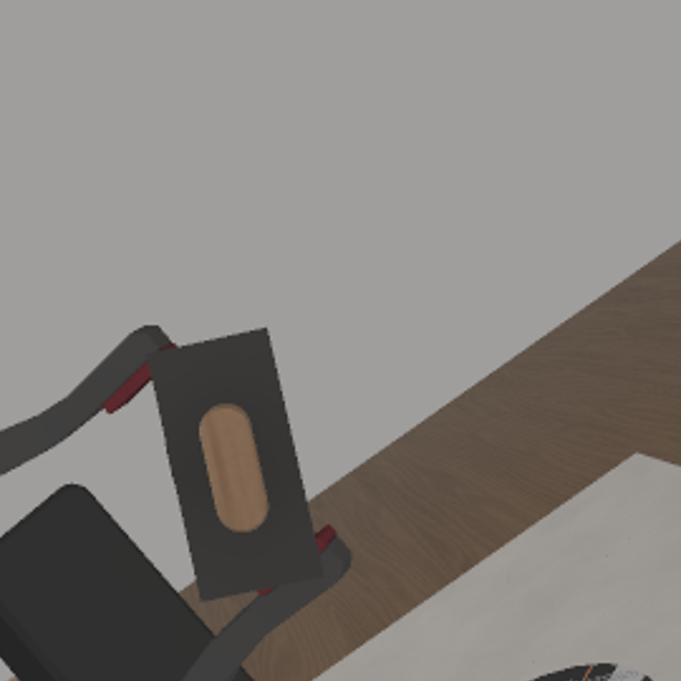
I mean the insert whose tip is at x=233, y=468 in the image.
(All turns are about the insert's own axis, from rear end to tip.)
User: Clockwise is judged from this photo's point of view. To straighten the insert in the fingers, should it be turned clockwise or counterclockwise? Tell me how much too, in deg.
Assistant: counterclockwise, 28°
